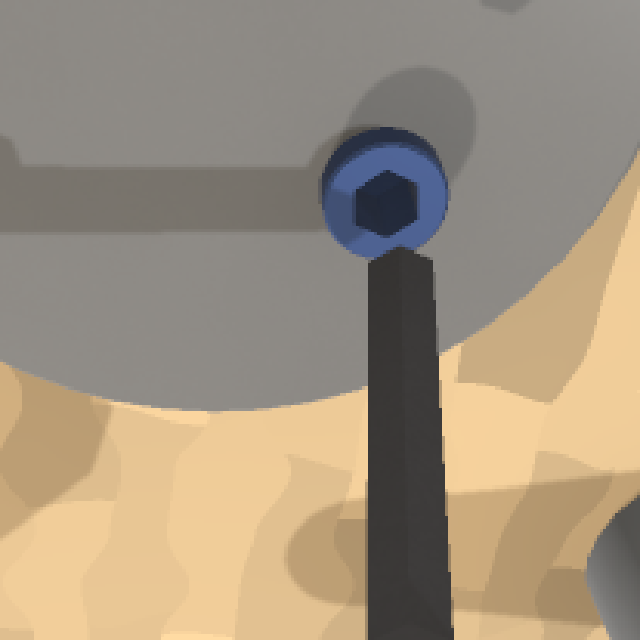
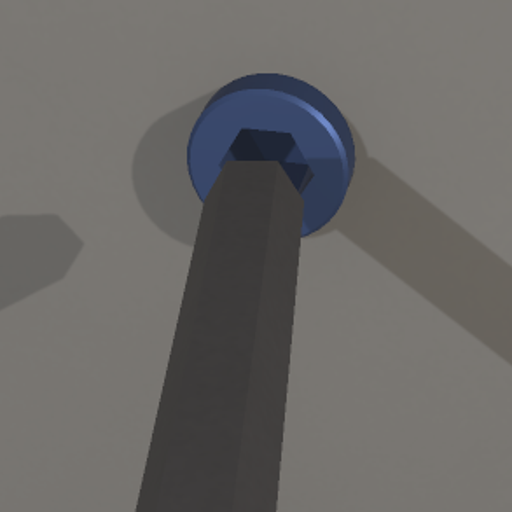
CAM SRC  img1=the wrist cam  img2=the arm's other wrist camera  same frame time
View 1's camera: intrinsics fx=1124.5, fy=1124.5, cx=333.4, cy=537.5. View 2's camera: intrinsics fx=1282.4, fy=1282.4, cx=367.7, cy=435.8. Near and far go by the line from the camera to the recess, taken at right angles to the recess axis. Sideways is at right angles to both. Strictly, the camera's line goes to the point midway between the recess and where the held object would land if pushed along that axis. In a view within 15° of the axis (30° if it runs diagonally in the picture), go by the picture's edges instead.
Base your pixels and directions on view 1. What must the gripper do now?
Tilt the held hex key's rear end 8° right and 2° to the near side, pivoting on its leading end. Shift the held hex key 2.6 mm to the near side. Then guide it straight in.
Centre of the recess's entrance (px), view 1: (386, 204)
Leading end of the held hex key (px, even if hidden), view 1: (400, 273)
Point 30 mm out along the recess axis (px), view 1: (429, 365)
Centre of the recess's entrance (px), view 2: (266, 170)
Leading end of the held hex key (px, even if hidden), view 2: (254, 197)
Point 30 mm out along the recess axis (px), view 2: (175, 358)
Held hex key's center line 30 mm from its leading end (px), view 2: (219, 424)
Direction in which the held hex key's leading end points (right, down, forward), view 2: [0.00, -0.61, 0.79]
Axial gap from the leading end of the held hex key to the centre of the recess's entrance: 10.0 mm
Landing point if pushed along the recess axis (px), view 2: (279, 145)
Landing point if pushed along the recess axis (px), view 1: (388, 225)
